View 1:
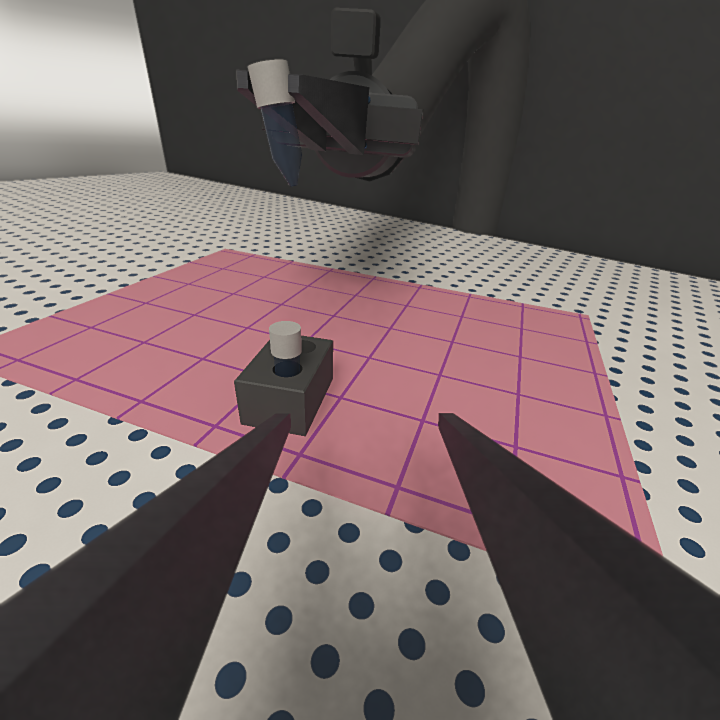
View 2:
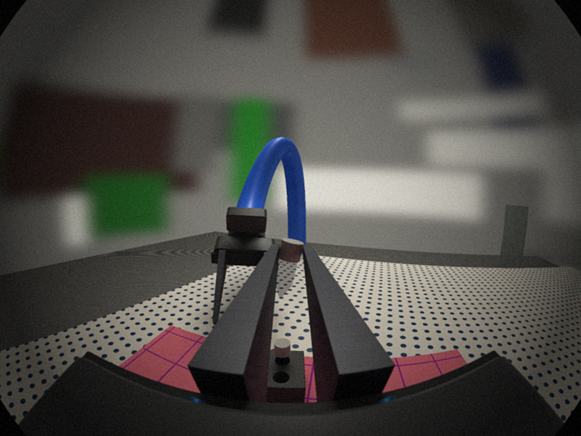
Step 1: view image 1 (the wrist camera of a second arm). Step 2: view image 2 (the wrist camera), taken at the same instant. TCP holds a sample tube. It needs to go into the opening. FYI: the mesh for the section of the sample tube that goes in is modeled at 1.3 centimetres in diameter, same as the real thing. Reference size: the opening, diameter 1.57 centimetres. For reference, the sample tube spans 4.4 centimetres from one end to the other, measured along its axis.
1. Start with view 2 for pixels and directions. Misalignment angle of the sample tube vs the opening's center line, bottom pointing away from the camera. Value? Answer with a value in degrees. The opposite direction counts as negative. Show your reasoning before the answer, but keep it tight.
If it were straight, the sample tube would be seen about 63° from end-on
It's seen about 64° from end-on
Its top leans 64 - 63 = 1° farther from the camera, so its bottom points closer to the camera
Final answer: -1
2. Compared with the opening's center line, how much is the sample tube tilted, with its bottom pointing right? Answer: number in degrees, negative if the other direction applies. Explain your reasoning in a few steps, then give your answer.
Bottom at (280, 296)
30 mm back along its center line: (288, 259)
If it were straight, that would be at (280, 258)
The difference has a component of 8.2 px right
At about 1.4 px/mm, that's 8.2 / 1.4 = 5.9 mm
Its top leans asin(5.9 / 30) = 11° that way, so its bottom points left
Final answer: -11
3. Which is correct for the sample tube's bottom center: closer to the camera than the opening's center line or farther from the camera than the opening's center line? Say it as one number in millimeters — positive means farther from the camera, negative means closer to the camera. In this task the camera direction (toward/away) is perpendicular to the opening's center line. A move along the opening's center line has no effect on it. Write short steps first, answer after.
View 2: bottom at (280, 296), opening at (281, 377)
View 1: bottom at (293, 185), opening at (302, 346)
Let g be the gap along the axis, d the offset away from view 2's camera, and s the offset to the right in view 2
s ≈ 0.0 mm
In view 2 it looks 60.8 mm out along the axis: 0.66 g + 0.75 d = 60.8
In view 1 it looks 72.5 mm out along the axis: 0.86 g - 0.48 d + 0.14 s = 72.5
Solving: g = 86.9 mm, d = 4.6 mm
Final answer: +4.6
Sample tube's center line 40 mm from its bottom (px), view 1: (270, 75)
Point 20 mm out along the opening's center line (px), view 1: (301, 315)
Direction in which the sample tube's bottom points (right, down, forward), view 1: [0.14, 0.84, 0.52]
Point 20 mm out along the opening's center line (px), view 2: (280, 363)
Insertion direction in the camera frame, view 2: [-0.02, 0.99, 0.10]
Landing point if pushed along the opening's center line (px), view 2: (281, 373)
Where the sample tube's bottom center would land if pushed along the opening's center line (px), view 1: (300, 351)
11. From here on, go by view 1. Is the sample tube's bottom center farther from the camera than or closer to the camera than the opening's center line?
Closer
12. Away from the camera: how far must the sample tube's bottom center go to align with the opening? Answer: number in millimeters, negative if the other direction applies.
+4.9
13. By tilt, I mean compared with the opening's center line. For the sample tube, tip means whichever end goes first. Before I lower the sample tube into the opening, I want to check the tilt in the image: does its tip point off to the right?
Yes
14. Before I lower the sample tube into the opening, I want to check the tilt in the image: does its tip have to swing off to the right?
No
